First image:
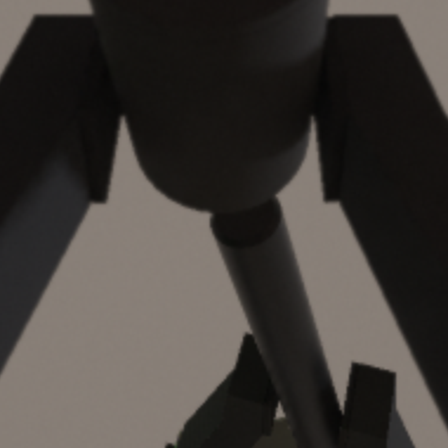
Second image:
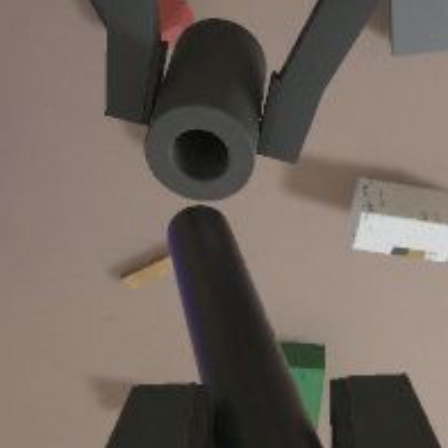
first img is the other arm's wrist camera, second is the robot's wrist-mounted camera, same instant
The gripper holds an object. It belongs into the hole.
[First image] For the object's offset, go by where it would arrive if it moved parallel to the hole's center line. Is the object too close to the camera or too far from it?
Too close

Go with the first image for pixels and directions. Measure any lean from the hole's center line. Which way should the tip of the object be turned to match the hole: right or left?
Right

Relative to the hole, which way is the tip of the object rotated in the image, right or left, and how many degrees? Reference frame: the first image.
Left, 10.8 degrees

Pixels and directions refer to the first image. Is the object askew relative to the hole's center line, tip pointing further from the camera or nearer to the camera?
further

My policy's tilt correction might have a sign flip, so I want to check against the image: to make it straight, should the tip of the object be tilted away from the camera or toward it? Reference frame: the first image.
The tip should be tilted toward the camera.

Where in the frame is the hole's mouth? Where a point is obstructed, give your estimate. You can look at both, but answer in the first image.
(221, 128)

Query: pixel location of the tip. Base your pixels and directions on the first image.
(244, 212)

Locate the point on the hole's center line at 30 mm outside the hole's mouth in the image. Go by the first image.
(227, 207)

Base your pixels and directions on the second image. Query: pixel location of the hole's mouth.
(199, 156)

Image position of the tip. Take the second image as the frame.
(198, 233)

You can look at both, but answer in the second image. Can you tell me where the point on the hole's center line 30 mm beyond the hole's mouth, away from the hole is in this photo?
(181, 240)

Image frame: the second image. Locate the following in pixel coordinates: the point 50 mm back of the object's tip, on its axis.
(244, 375)

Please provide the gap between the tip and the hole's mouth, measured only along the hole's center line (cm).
2.9 cm

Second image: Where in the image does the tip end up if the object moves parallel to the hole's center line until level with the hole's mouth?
(214, 153)

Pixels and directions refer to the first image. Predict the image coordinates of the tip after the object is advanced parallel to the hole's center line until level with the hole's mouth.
(242, 137)

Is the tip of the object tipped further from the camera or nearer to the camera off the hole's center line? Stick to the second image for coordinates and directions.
further

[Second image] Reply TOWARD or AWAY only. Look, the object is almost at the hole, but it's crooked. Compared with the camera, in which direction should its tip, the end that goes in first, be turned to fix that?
TOWARD
